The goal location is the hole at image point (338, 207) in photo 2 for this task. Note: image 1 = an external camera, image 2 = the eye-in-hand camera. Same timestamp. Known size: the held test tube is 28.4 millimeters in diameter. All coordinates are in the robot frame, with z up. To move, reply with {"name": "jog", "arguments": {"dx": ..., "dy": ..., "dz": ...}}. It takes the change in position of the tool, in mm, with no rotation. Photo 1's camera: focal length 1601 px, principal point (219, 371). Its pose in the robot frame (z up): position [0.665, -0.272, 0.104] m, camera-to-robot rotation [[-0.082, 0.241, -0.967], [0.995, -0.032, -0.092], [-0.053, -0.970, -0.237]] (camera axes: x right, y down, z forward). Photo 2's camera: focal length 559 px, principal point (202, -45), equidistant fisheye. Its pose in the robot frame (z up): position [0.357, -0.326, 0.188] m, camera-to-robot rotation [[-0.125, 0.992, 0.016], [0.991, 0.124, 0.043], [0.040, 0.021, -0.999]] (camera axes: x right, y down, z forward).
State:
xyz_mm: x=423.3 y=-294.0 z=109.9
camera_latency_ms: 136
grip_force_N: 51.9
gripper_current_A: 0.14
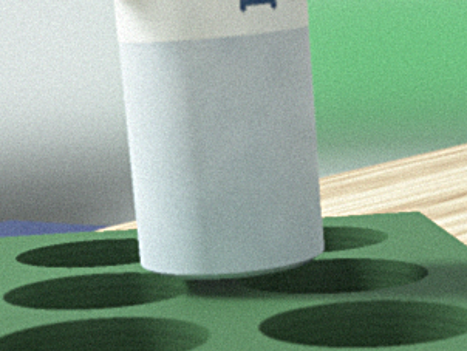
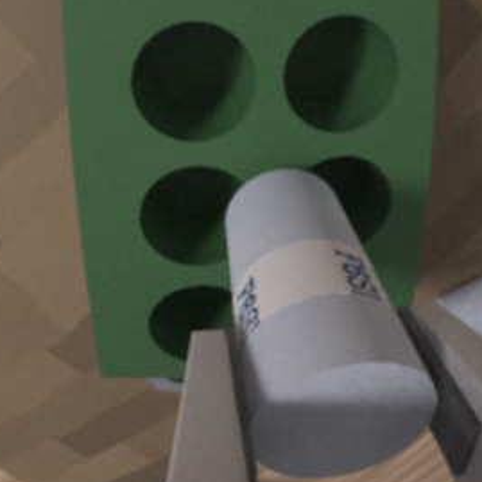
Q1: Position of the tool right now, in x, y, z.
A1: x=423.3 y=-294.0 z=109.9
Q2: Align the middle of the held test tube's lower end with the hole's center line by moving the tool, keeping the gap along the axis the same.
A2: {"name": "jog", "arguments": {"dx": -2.0, "dy": 15.2, "dz": 0.0}}
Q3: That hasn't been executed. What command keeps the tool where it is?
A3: {"name": "jog", "arguments": {"dx": 0.0, "dy": 0.0, "dz": 0.0}}
